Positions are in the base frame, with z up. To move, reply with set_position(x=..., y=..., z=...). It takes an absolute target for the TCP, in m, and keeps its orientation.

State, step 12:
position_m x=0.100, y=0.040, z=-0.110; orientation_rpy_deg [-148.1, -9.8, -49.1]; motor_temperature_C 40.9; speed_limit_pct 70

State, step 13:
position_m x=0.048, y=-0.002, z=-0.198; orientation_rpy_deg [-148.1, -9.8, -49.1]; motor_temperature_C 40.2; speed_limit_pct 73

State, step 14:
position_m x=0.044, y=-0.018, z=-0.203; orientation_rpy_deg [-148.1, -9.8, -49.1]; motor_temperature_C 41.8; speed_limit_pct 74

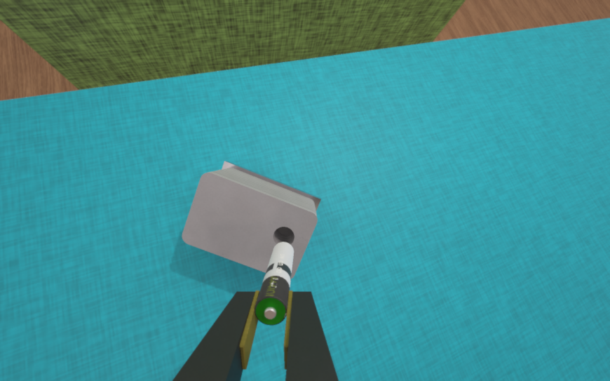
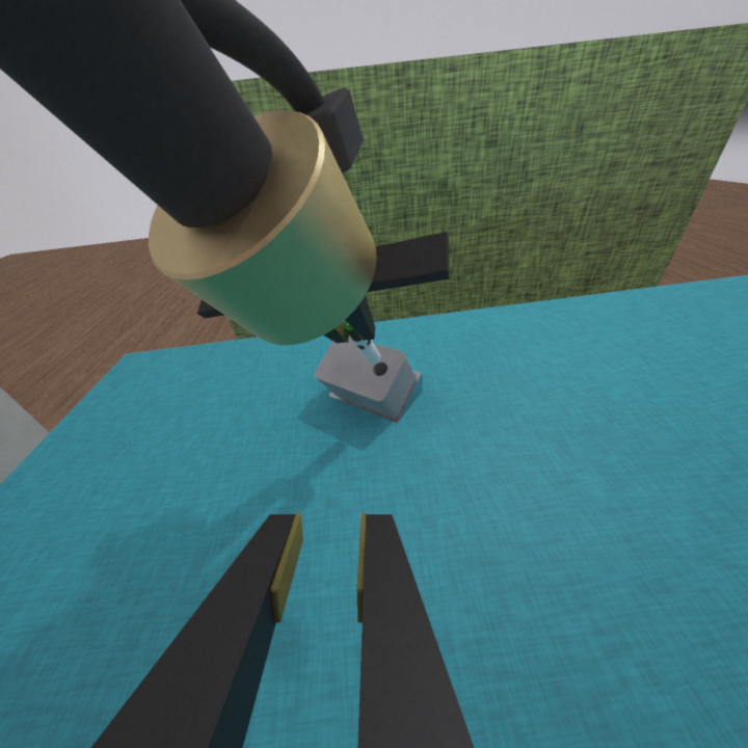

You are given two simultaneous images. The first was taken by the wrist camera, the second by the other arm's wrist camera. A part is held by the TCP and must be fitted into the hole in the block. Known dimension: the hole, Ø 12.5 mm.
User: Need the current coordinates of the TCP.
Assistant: x=0.044, y=-0.018, z=-0.203
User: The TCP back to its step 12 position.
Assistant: set_position(x=0.100, y=0.040, z=-0.110)
